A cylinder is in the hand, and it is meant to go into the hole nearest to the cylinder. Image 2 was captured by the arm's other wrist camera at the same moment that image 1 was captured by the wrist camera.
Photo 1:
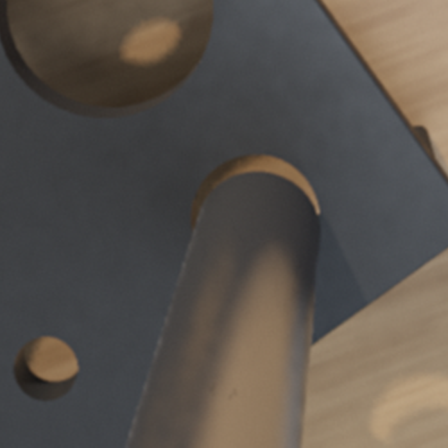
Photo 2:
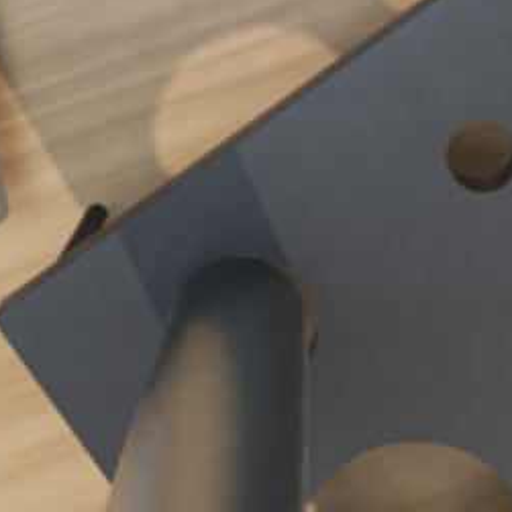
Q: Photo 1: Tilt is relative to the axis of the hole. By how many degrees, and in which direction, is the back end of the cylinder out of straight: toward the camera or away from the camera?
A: 6.4°, away from the camera
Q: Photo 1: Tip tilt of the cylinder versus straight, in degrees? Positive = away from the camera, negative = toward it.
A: -6.4°
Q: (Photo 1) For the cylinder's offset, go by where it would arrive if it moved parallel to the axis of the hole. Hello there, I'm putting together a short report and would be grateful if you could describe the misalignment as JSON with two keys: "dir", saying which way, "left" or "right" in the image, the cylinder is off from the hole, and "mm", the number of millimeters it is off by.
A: {"dir": "right", "mm": 1}
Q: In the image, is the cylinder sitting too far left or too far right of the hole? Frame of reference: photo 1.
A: Right
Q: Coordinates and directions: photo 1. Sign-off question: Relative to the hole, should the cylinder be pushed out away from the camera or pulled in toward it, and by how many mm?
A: In toward the camera, 1 mm
